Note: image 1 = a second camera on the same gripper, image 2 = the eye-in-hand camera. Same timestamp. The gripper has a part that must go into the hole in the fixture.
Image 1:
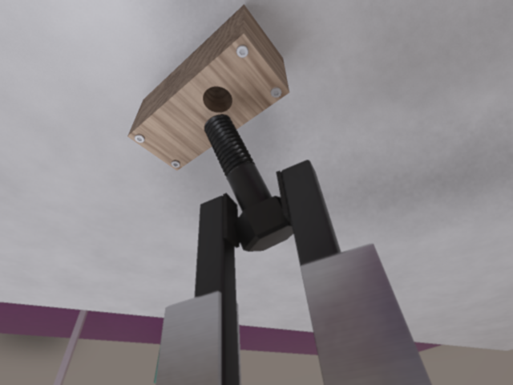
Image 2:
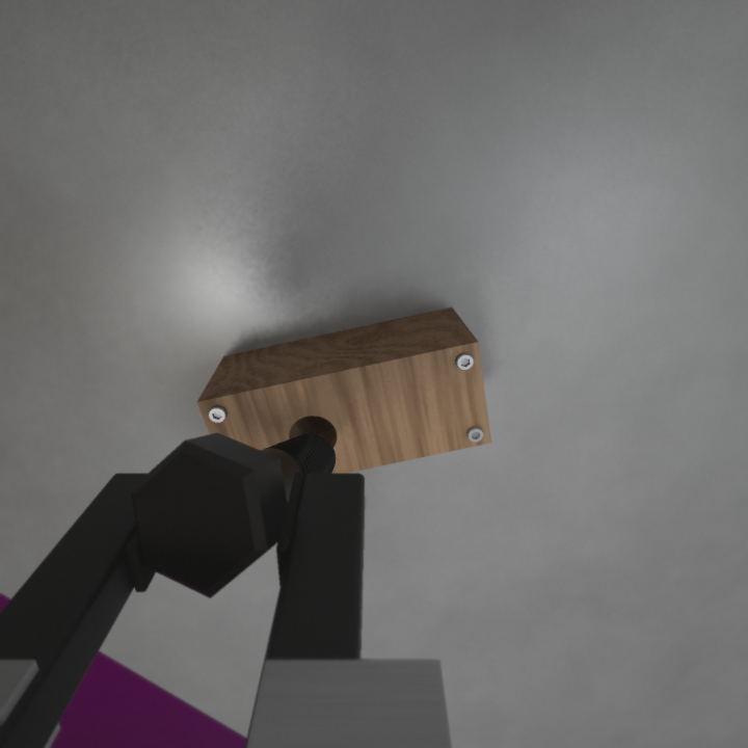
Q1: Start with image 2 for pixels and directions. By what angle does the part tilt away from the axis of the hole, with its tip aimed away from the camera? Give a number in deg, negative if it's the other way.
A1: +22

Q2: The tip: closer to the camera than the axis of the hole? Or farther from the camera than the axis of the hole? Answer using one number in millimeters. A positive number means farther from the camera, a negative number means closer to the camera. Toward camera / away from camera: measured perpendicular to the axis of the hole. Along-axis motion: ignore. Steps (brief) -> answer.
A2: Image 2: tip at [312, 457], hole at [313, 437]
Image 1: tip at [217, 124], hole at [217, 100]
Let g be the gap along the axis, d the offset away from image 2's camera, and s the offset to the right in image 2
s ≈ 0.4 mm
In image 2 it looks 6.4 mm out along the axis: 0.5 g + 0.86 d = 6.4
In image 1 it looks 12.2 mm out along the axis: 0.53 g - 0.73 d + 0.44 s = 12.2
Solving: g = 18.3 mm, d = -3.2 mm
=> -3.2

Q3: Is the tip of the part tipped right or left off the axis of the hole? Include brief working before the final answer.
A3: Tip at [312, 457]
50 mm back along its center line: [240, 495]
If it were straight, that would be at [301, 580]
The difference has a component of 67.6 px left
At about 4.64 px/mm, that's 67.6 / 4.64 = 14.6 mm
Its tail end leans asin(14.6 / 50) = 17° that way, so its tip points right
=> right
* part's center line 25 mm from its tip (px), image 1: [235, 160]
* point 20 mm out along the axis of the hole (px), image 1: [215, 121]
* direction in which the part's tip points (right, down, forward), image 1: [-0.41, -0.82, 0.40]
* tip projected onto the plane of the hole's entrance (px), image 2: [315, 428]
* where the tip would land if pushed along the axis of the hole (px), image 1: [219, 105]

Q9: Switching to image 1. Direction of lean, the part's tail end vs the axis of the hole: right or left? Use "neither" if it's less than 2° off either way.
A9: right
